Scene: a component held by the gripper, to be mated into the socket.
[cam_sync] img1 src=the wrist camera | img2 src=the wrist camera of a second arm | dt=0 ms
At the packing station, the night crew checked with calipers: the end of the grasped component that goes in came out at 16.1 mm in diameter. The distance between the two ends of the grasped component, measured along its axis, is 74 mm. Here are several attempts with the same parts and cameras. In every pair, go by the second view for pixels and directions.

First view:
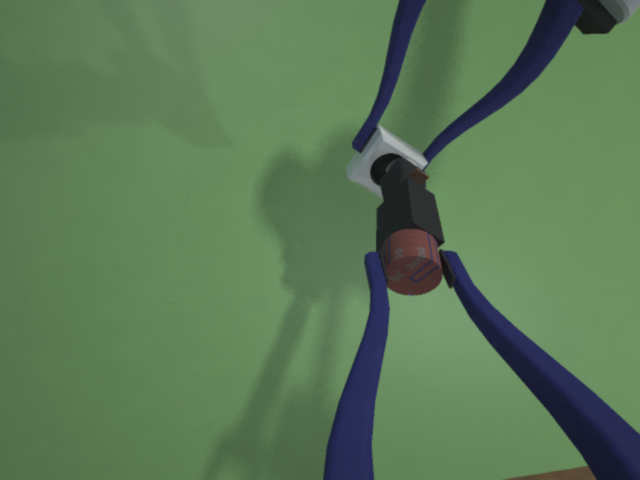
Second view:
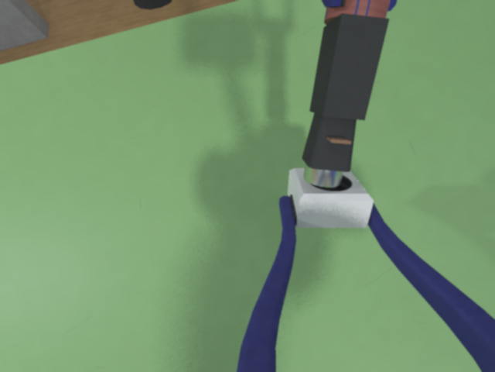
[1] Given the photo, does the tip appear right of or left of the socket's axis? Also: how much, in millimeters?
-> 3.4 mm left
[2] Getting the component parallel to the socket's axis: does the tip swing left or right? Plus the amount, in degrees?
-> 3° right
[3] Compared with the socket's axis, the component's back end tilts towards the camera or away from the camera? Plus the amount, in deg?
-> 9° away

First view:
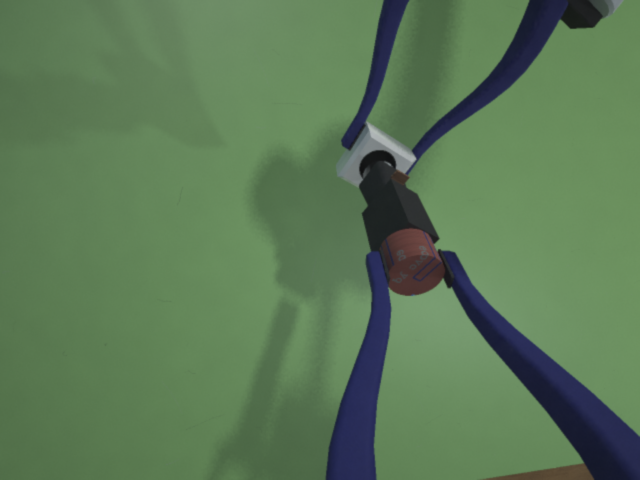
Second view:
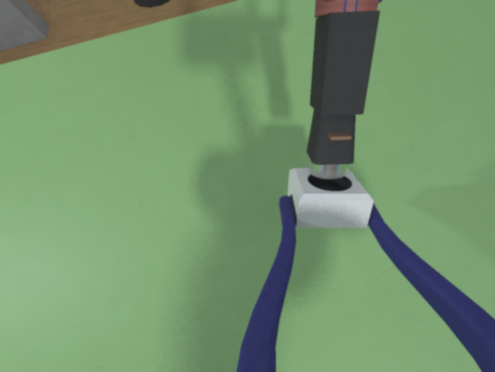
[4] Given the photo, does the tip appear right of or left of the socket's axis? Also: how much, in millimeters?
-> 1.6 mm left
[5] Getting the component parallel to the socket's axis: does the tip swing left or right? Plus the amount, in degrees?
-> 2° left
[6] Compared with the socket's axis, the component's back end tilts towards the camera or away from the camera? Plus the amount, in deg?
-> 1° away

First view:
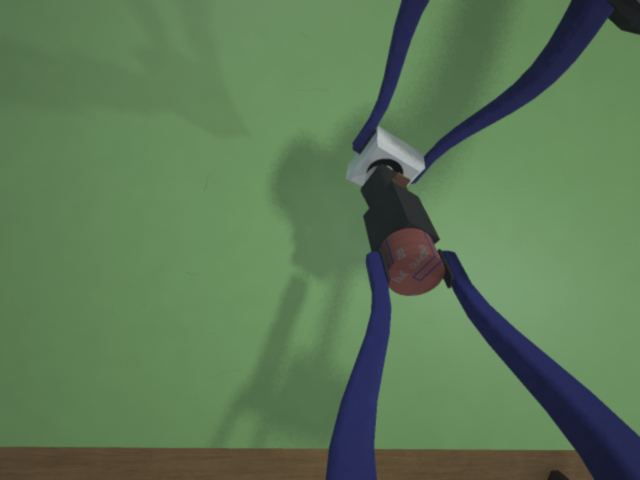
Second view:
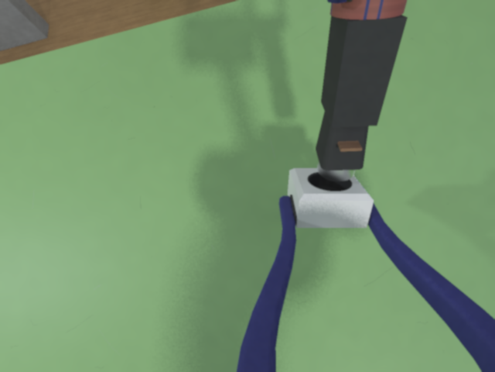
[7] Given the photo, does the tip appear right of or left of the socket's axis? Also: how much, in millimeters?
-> 1.9 mm right
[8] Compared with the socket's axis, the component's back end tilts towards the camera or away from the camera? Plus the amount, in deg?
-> 13° towards

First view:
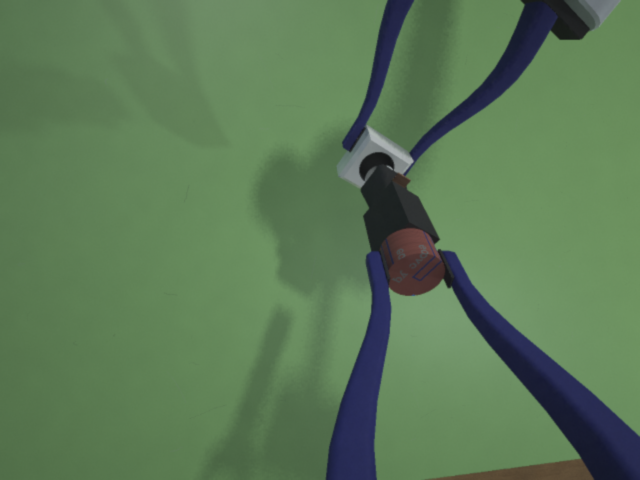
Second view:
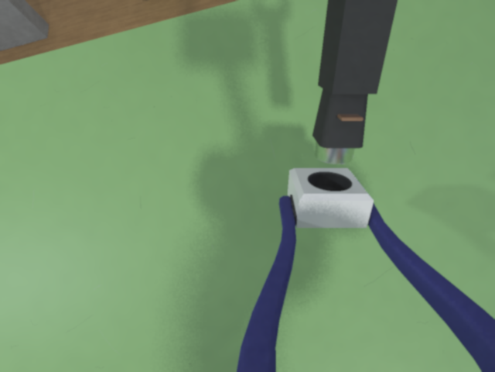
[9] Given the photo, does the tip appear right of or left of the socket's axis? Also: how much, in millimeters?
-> 0.0 mm
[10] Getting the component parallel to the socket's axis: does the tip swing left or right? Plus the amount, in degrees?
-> 0°
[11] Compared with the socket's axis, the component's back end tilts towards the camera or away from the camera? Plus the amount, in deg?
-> 0°
